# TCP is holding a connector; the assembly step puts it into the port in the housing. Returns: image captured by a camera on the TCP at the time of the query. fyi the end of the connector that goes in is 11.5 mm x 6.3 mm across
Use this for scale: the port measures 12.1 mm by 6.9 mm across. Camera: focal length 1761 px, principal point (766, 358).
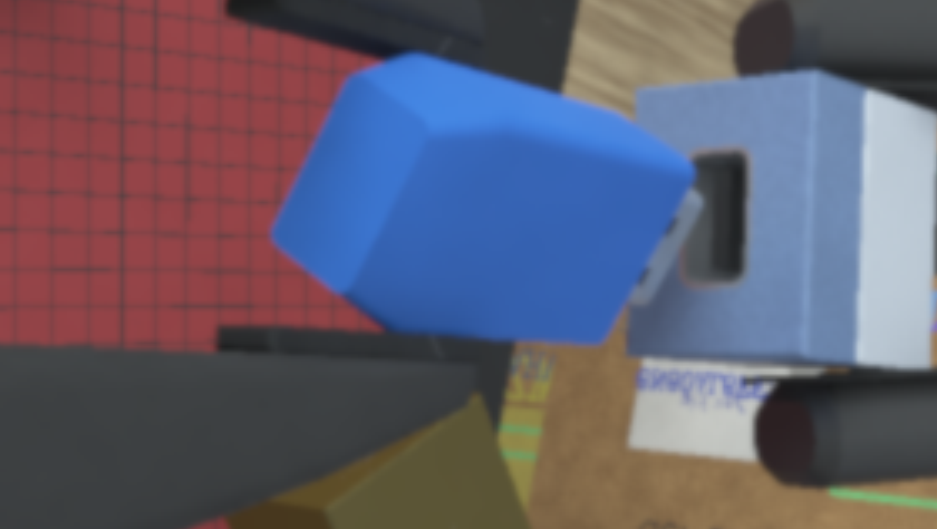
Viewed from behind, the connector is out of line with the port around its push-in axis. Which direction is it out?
Clockwise
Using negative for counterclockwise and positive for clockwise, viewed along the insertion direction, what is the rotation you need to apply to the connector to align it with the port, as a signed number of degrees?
-32°
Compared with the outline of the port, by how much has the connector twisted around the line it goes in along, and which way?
Clockwise, 32°.
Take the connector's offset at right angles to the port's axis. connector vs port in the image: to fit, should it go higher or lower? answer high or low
high
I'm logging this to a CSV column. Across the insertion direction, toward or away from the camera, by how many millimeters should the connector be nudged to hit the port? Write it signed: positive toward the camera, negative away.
2
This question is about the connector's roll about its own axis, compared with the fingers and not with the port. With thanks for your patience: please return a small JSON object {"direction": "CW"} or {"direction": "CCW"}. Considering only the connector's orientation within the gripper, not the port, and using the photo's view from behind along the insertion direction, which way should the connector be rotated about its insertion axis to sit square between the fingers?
{"direction": "CCW"}
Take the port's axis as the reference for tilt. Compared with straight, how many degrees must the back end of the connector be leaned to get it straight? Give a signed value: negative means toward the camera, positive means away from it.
+8°
